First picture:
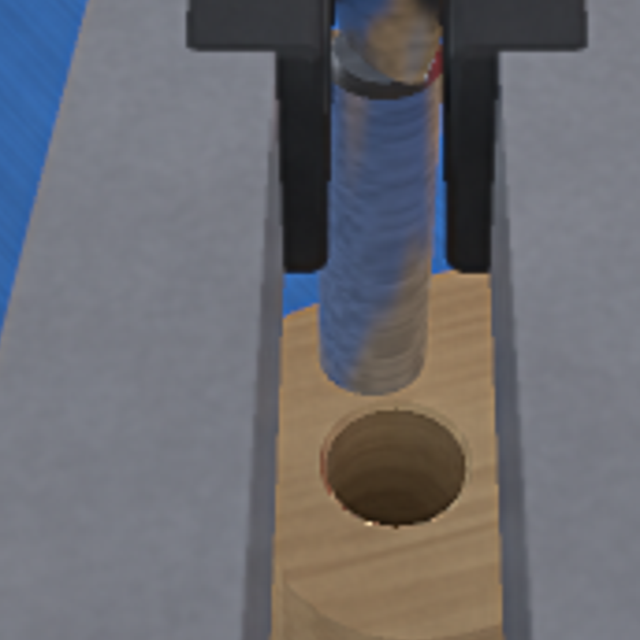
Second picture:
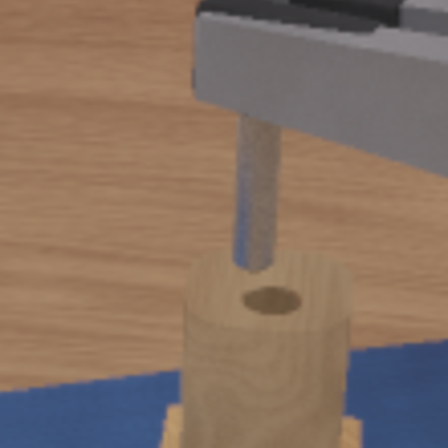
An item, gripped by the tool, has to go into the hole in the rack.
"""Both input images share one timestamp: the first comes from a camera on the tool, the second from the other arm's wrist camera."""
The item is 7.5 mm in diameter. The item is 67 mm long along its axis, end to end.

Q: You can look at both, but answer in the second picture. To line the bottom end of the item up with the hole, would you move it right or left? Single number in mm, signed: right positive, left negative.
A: 3.6
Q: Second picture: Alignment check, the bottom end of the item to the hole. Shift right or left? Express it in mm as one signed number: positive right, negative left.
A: 3.6
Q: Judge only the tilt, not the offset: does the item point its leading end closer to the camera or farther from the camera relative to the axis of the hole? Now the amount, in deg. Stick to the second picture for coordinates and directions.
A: 0.0°
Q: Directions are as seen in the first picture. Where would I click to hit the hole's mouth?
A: (396, 462)
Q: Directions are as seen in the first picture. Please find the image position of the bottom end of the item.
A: (371, 358)
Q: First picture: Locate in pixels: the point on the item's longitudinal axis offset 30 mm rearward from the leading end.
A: (383, 48)
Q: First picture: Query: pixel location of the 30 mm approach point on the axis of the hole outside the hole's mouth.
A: (410, 170)
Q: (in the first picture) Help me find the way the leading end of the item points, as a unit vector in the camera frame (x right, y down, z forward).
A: [-0.03, 0.76, 0.65]
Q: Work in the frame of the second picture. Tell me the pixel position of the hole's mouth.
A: (271, 300)
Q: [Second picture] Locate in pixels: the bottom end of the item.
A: (253, 263)
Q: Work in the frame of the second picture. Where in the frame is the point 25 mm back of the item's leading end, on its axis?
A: (259, 132)
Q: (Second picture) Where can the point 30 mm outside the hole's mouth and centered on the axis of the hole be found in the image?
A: (280, 145)
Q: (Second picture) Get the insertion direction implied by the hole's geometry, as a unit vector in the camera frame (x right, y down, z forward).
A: [-0.02, 0.75, 0.66]
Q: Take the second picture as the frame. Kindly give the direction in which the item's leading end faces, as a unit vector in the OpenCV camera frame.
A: [-0.02, 0.75, 0.66]
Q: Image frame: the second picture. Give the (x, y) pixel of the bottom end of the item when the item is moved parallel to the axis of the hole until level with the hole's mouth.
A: (251, 301)
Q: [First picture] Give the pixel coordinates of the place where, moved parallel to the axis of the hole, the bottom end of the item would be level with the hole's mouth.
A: (369, 425)
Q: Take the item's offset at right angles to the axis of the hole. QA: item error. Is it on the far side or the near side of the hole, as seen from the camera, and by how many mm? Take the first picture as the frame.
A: Far side, 3.1 mm
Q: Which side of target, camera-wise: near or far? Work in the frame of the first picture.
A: Far.
